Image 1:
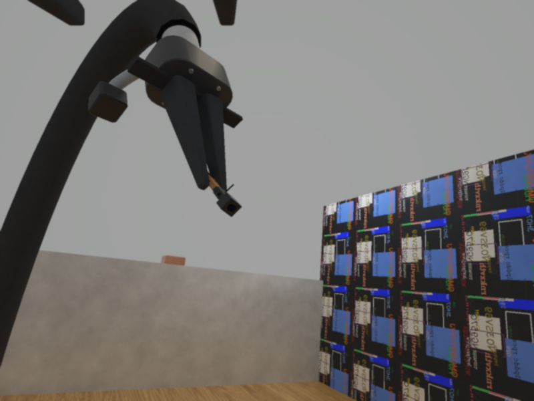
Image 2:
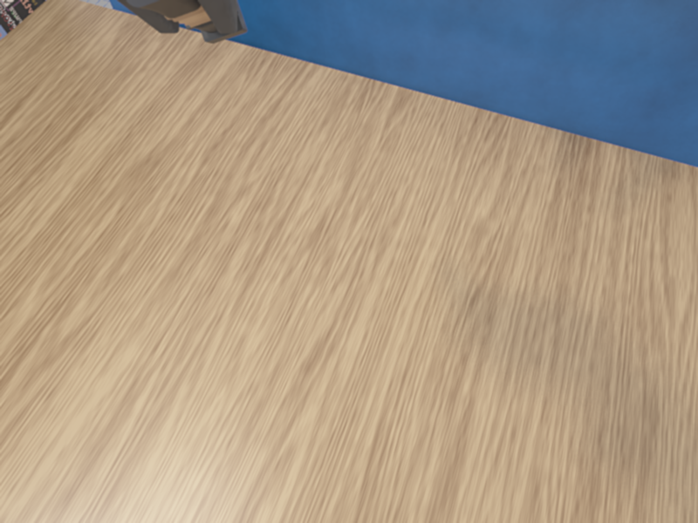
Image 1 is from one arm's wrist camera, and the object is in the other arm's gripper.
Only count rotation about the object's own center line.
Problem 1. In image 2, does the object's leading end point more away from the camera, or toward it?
Away
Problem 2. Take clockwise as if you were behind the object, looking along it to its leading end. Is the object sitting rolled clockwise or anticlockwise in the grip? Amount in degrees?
17° anticlockwise
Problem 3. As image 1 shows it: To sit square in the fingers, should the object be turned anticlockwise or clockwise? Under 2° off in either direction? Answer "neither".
Anticlockwise
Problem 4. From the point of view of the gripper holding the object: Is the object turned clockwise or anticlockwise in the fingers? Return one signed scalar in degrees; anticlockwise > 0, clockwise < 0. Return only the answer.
17
